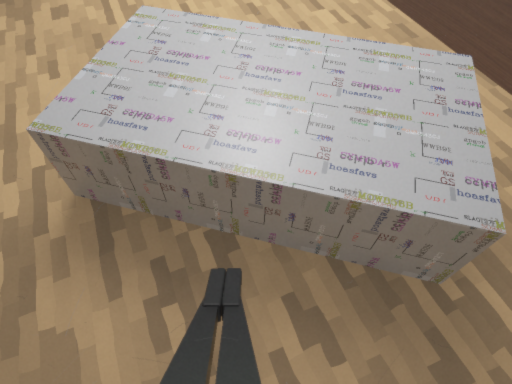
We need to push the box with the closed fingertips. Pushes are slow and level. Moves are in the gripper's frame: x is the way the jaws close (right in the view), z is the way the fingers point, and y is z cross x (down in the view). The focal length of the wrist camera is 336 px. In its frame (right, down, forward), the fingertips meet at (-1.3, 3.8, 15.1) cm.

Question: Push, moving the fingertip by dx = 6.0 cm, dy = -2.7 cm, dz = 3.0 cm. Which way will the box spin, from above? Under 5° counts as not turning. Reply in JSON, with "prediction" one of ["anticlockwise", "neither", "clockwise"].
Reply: {"prediction": "anticlockwise"}

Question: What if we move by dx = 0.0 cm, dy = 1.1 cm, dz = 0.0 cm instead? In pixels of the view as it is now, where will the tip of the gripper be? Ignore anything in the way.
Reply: (226, 298)

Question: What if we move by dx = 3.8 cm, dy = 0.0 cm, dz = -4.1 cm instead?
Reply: (332, 333)
